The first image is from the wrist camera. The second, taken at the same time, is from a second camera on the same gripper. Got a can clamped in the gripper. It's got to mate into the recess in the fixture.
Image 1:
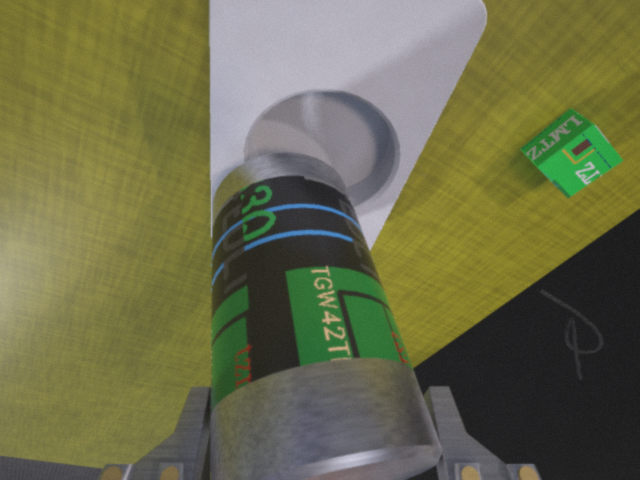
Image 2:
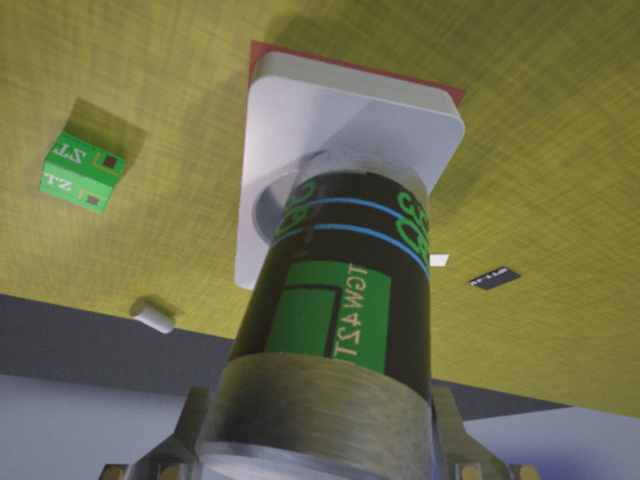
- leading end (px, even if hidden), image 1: (281, 206)
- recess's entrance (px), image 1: (321, 164)
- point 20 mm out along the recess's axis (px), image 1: (322, 193)
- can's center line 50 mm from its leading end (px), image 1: (297, 293)
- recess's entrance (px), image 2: (318, 221)
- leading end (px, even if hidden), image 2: (358, 202)
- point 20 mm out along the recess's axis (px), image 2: (318, 250)
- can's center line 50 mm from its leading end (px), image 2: (343, 289)
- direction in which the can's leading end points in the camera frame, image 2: [0.19, -0.74, 0.65]
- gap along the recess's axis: 7.0 mm
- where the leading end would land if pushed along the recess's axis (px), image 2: (357, 192)
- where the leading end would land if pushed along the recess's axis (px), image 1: (282, 196)
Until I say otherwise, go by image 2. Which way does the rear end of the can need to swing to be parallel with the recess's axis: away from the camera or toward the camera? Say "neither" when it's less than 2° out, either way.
neither
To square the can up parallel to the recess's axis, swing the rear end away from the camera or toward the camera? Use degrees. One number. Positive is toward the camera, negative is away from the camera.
-1
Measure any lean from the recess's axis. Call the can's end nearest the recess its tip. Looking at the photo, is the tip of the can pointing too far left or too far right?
It's pointing too far right.
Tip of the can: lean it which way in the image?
Left
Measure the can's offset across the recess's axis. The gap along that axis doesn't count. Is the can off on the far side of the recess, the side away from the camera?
No
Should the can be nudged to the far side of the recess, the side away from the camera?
Yes
